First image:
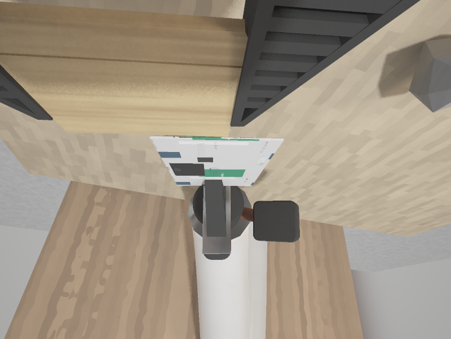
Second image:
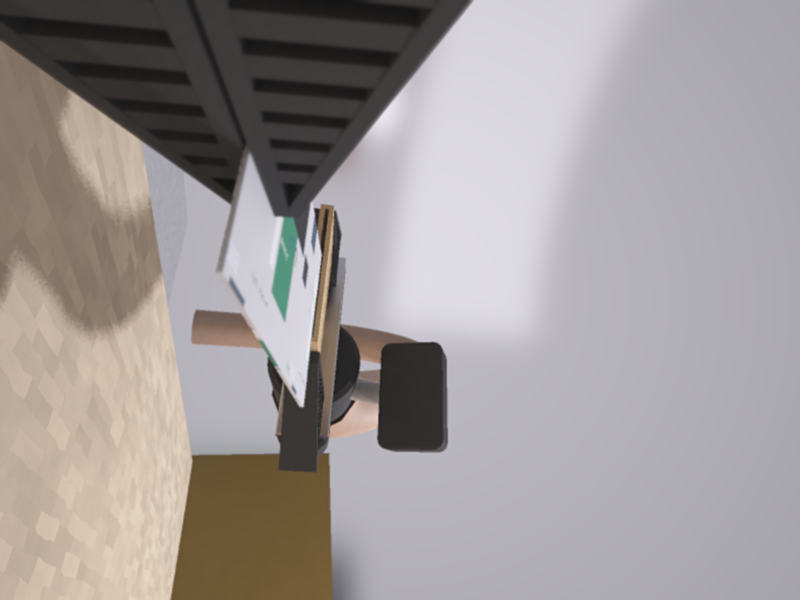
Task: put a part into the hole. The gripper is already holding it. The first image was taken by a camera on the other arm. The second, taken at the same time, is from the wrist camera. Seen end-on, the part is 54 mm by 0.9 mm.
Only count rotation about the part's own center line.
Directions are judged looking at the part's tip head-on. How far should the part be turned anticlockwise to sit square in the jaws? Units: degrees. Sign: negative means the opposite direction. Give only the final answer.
0
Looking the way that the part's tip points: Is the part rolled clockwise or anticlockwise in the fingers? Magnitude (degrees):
0°
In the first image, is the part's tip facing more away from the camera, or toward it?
Toward
